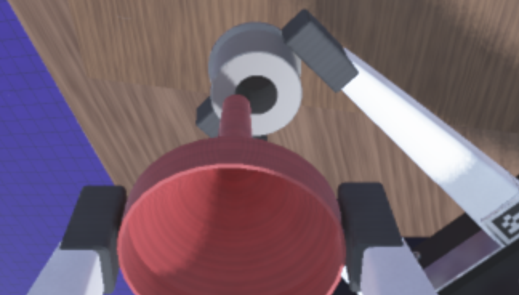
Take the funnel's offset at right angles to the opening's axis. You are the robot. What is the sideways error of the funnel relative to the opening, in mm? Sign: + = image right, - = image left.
-5.9 mm

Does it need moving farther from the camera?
No.

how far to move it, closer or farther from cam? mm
closer, 3.0 mm

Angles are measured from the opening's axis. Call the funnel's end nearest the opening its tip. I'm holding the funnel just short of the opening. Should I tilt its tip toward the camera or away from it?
Away from the camera.

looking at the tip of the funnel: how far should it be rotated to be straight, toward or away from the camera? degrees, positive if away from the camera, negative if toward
+5°

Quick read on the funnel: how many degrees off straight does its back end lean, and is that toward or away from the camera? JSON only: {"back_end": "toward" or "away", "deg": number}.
{"back_end": "away", "deg": 5}
